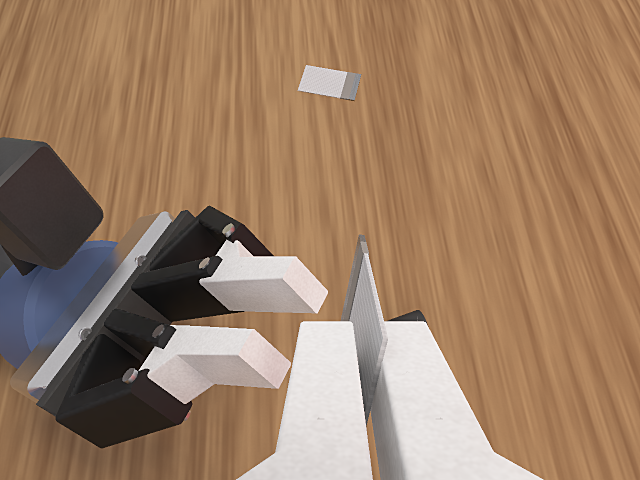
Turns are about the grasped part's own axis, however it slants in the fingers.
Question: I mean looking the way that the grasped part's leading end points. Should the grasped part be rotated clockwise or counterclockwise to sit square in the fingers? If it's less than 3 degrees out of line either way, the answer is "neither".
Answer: Counterclockwise
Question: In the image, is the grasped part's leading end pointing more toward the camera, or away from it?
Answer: Away
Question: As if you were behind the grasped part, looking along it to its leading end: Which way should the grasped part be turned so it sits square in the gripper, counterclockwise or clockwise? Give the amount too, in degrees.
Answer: Counterclockwise, 10 degrees
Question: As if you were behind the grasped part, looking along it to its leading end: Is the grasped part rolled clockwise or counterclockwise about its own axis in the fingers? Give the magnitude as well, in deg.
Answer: Clockwise, 10 degrees
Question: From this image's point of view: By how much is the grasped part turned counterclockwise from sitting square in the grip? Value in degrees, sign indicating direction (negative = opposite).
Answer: -10
